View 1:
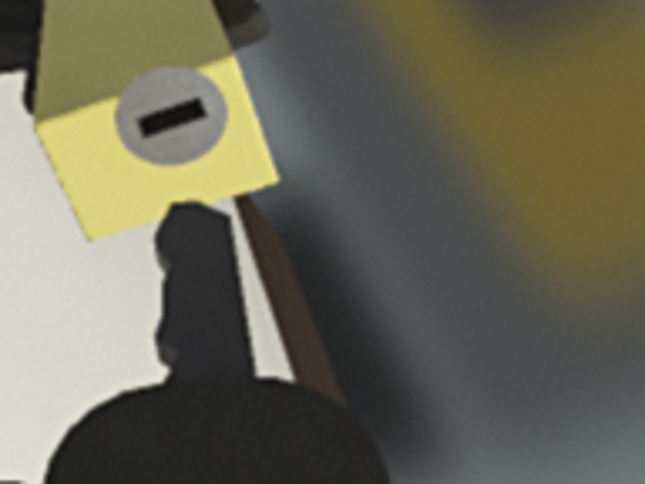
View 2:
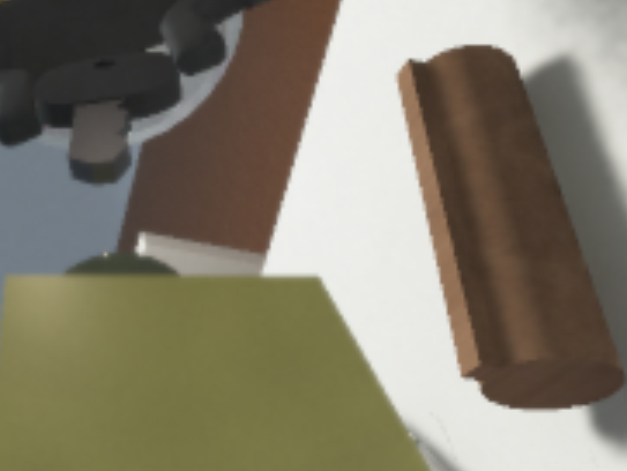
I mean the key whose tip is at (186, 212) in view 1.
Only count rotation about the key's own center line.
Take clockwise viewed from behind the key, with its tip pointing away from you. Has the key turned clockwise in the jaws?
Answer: No
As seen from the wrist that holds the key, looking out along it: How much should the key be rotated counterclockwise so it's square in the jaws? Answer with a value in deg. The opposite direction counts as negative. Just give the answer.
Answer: -13
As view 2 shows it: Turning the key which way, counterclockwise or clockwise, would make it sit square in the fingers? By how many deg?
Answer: Counterclockwise, 13°
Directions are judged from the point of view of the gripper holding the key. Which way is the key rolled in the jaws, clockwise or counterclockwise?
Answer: Counterclockwise
